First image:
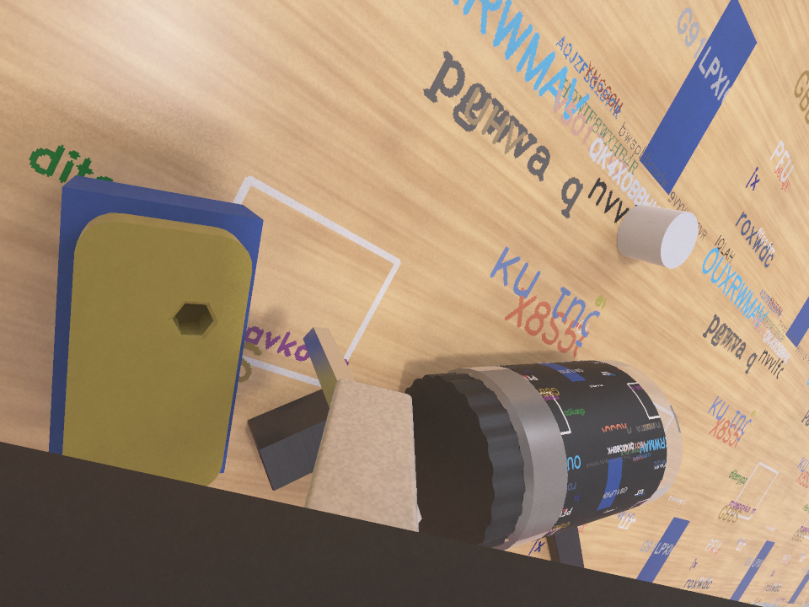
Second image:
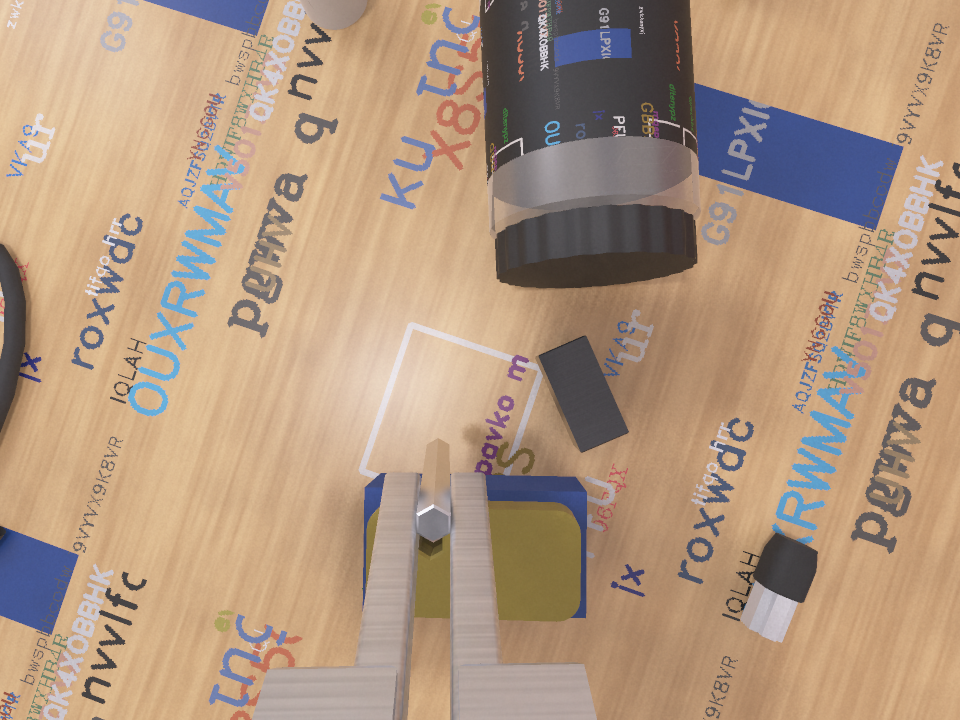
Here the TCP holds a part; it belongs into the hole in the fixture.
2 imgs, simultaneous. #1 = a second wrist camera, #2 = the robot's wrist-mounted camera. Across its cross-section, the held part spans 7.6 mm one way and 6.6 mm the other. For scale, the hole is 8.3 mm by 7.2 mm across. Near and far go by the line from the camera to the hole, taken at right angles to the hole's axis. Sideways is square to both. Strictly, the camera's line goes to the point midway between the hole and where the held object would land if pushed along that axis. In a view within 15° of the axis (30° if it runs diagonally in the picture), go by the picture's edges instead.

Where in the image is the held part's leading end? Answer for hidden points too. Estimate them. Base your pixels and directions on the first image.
(317, 338)

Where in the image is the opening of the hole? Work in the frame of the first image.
(193, 320)

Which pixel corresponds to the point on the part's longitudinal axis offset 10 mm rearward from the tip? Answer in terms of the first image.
(326, 359)

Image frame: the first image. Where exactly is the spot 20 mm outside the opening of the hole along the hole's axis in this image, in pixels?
(205, 359)

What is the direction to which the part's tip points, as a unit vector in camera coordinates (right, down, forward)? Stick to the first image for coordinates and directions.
[-0.35, -0.40, 0.85]

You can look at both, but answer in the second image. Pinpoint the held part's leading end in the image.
(438, 450)

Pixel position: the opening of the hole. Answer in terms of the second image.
(430, 543)

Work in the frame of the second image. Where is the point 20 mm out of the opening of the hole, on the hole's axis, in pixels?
(420, 567)

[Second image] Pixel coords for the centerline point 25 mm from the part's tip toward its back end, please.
(436, 475)

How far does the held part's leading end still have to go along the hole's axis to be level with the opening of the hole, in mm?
2.3 mm

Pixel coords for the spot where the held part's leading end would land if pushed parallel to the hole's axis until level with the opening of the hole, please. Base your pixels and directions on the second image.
(438, 449)

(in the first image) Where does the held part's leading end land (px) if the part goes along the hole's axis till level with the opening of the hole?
(314, 335)

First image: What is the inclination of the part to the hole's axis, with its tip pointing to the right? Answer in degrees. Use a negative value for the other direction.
8

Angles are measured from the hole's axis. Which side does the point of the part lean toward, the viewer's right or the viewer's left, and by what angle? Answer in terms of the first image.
The viewer's right, 8°

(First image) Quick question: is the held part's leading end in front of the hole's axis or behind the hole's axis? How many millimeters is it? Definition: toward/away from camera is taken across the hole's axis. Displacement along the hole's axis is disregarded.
18.2 mm behind

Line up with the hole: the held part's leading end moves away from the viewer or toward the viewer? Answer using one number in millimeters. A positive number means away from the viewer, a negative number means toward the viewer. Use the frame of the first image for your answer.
-18.2

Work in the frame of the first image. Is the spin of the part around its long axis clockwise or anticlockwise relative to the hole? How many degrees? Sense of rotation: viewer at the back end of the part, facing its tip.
0 deg

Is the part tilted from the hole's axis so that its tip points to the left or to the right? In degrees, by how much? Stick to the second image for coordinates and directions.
5 deg left

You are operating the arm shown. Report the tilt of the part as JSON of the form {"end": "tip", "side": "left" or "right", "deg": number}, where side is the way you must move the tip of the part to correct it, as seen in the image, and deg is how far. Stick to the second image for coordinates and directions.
{"end": "tip", "side": "right", "deg": 5}

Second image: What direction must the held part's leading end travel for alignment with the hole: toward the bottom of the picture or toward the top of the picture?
down

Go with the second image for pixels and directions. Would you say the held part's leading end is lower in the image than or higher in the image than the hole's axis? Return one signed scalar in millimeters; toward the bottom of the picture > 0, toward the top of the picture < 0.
-27.8
